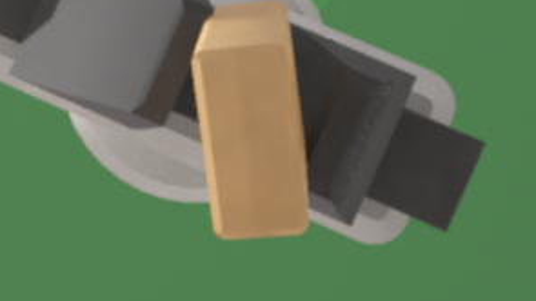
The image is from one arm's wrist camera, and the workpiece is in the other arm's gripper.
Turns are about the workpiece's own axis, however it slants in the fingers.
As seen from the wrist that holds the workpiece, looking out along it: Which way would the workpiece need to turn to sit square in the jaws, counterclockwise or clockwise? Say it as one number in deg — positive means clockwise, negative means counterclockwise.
-30.8
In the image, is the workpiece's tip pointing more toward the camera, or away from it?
Toward
